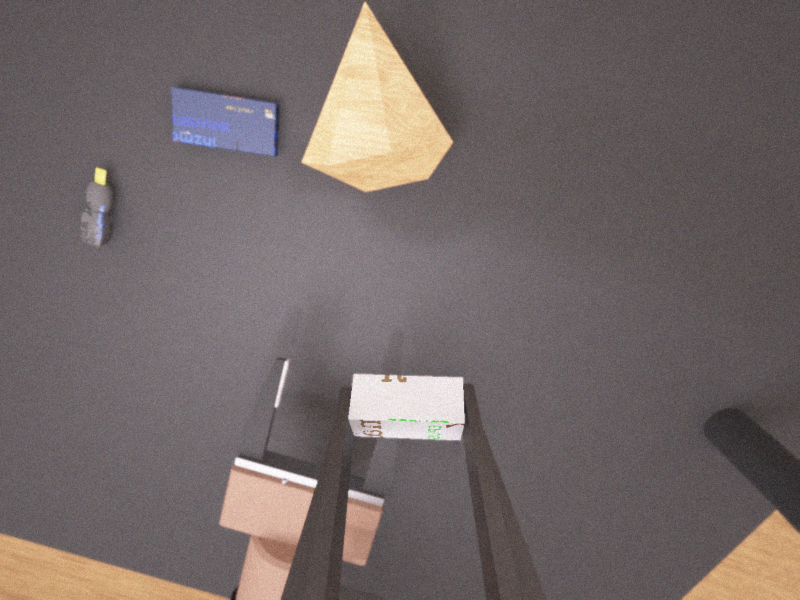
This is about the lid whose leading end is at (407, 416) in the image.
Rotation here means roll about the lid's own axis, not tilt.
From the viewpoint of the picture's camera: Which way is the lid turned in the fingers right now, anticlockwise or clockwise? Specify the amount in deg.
clockwise, 3.6 deg
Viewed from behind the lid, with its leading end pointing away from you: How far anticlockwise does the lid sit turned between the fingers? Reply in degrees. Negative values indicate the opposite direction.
-3.6
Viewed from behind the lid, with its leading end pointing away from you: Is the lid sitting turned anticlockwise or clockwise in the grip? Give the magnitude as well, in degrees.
clockwise, 3.6 deg
